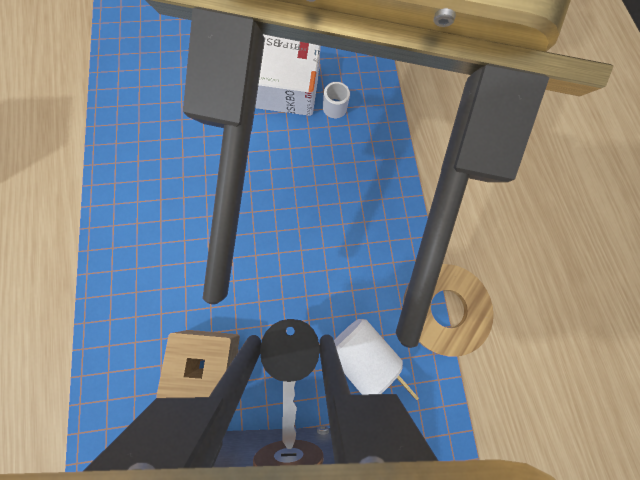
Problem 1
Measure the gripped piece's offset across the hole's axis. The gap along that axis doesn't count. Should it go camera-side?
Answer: Yes.
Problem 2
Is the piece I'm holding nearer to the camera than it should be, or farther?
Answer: It's farther than it should be.
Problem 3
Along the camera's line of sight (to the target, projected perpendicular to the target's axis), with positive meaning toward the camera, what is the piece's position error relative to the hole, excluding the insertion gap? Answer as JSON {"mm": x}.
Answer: {"mm": -3.3}
